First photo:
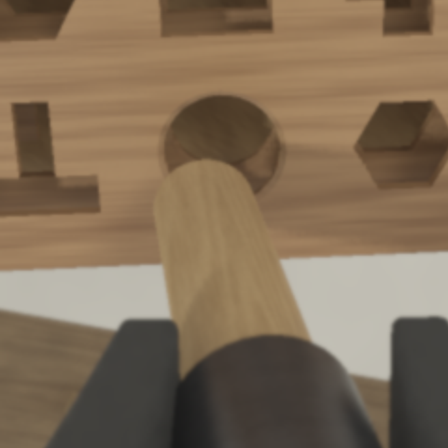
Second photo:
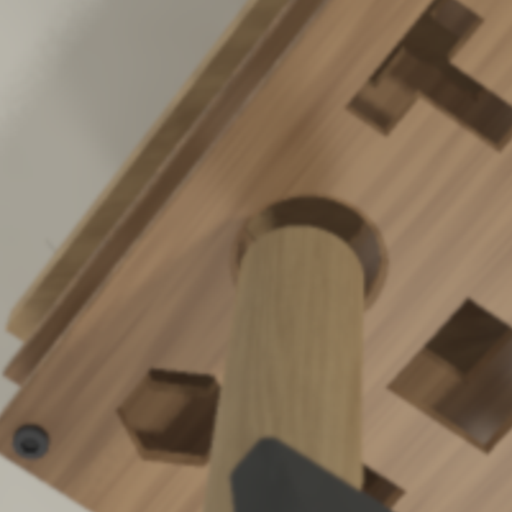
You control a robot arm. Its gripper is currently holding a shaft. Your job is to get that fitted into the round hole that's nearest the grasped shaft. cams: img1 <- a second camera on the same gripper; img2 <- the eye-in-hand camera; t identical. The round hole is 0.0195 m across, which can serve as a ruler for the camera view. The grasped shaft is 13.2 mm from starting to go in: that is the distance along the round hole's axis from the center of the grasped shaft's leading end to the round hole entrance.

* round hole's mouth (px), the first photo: (222, 152)
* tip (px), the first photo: (204, 206)
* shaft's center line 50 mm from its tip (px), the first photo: (253, 385)
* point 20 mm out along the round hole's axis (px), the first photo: (222, 199)
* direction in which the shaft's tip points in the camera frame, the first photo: [-0.17, -0.31, 0.93]
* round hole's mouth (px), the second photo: (308, 264)
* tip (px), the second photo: (301, 279)
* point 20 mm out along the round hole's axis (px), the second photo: (314, 340)
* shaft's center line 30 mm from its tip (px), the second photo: (287, 436)
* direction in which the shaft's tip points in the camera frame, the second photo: [0.16, -0.42, 0.89]
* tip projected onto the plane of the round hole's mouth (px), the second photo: (298, 232)
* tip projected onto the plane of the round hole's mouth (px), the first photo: (205, 175)
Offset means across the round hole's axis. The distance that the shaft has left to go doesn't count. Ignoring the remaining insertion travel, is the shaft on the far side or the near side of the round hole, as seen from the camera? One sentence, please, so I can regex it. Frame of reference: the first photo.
It is on the far side.
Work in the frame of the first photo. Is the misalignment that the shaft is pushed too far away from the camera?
Yes
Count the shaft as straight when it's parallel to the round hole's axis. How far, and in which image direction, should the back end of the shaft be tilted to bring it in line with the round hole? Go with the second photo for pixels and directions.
5° to the right
